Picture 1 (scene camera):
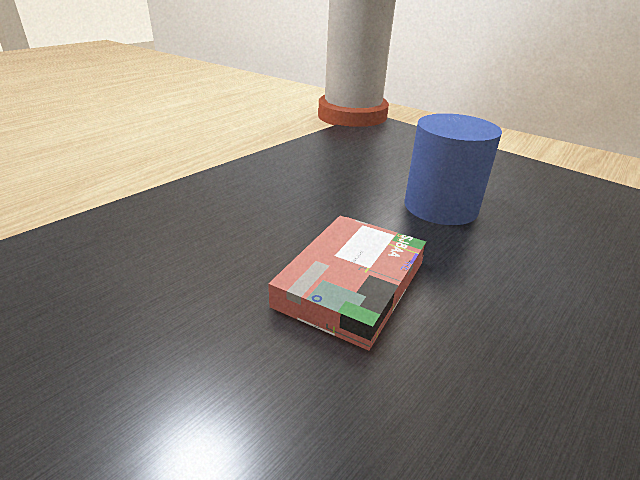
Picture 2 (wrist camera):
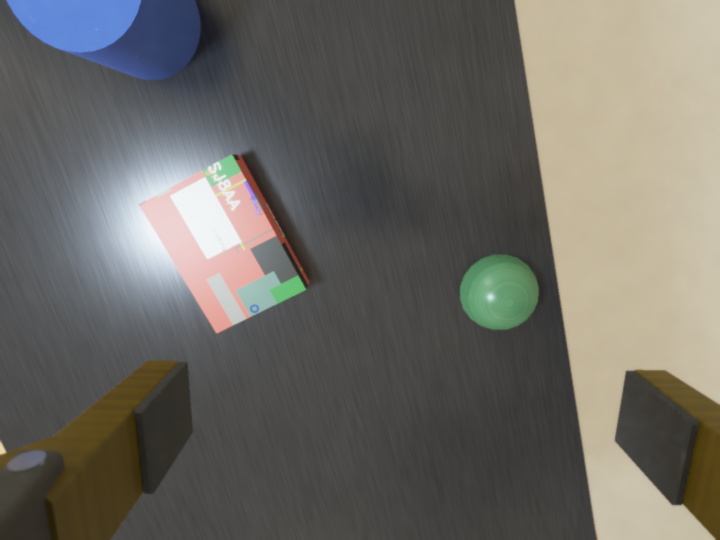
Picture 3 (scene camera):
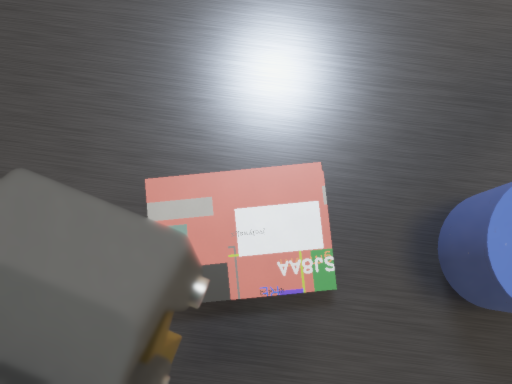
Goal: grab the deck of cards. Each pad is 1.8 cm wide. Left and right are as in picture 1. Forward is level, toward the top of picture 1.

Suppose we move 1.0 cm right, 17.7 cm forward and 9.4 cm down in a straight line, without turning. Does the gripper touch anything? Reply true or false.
false
